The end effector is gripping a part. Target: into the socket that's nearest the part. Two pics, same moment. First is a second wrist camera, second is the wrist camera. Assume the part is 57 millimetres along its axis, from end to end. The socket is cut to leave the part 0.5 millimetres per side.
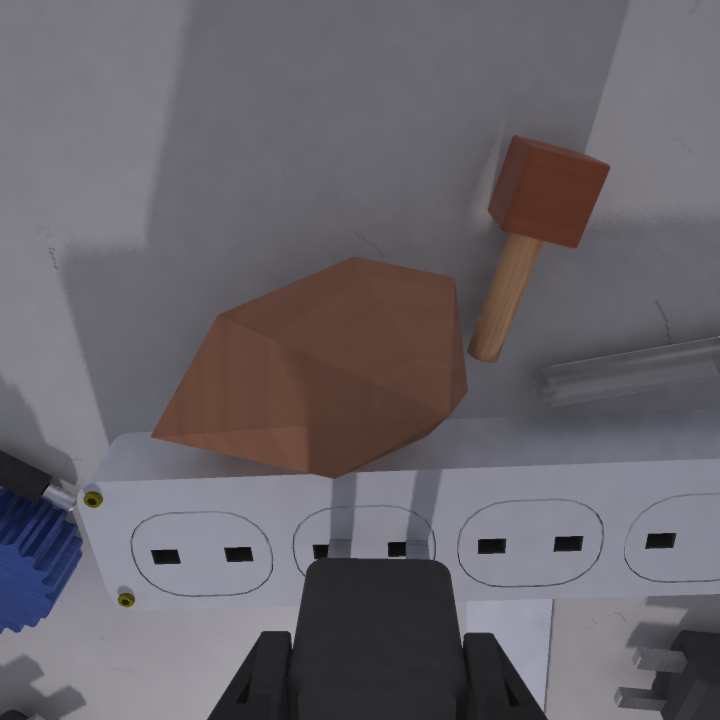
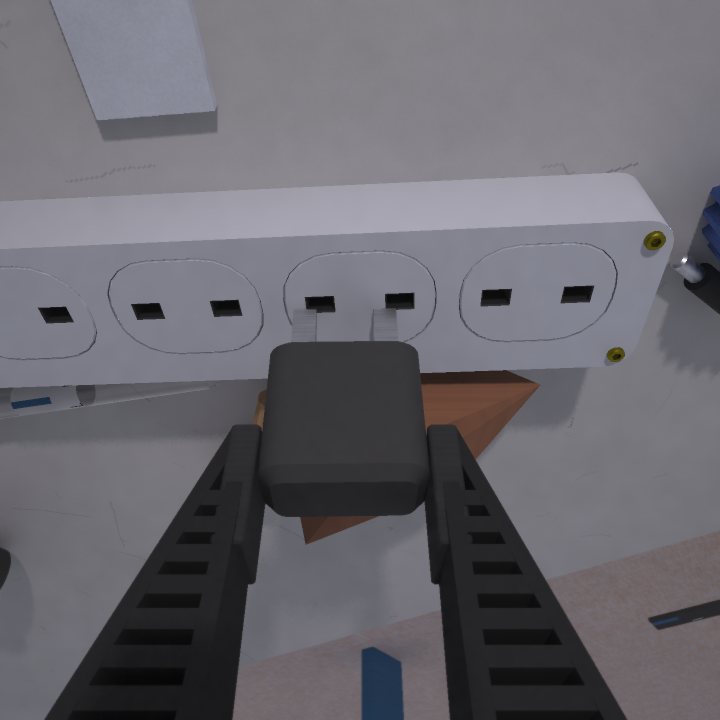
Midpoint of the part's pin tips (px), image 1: (378, 544)
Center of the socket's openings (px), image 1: (364, 550)
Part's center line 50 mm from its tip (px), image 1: (377, 691)
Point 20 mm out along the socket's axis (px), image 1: (363, 605)
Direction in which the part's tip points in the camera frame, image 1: [0.03, -0.35, 0.94]
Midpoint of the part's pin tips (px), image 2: (344, 312)
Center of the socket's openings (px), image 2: (360, 303)
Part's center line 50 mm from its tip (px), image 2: (344, 472)
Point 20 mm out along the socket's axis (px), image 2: (359, 352)
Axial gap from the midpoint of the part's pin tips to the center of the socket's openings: 0.05 cm
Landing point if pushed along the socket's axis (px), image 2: (344, 311)
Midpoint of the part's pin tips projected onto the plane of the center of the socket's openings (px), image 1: (378, 542)
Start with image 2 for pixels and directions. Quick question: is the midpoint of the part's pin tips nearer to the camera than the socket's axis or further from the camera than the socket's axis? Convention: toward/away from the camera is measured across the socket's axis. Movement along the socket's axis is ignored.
Further
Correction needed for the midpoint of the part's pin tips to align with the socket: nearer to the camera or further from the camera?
Nearer
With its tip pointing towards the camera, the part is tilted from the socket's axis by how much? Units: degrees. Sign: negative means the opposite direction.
+7
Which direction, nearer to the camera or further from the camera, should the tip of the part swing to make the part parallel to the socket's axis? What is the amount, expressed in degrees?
Further, 7 degrees
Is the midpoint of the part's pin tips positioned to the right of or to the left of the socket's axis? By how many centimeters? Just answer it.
Left, 0.41 cm
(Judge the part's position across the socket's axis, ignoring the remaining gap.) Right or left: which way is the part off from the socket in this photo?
It's off to the left.
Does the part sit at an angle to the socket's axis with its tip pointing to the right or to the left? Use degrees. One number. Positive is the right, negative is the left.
-1
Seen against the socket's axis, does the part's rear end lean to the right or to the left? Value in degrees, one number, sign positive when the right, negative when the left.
+1
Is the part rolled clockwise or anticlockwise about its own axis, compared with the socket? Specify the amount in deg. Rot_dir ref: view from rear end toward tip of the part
Clockwise, 3 degrees
